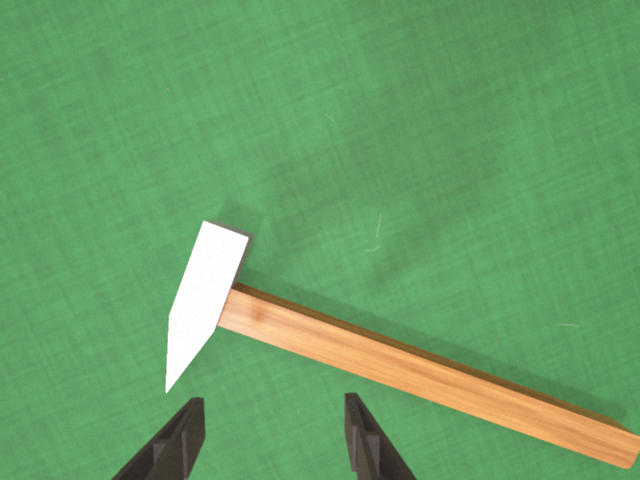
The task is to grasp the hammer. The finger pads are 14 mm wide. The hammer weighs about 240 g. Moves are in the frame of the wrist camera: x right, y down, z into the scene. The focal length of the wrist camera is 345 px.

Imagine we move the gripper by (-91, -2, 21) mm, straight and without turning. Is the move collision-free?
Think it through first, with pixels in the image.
Path of the gripper's tip: (275, 415) to (54, 382)
Height above the table: 62 mm to 37 mm
Nothing is in the way.
Answer: Yes.

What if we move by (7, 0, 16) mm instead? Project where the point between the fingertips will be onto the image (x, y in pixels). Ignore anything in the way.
(300, 393)

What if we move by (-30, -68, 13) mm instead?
(199, 216)

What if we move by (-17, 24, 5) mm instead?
(229, 474)

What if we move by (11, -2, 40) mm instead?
(311, 366)
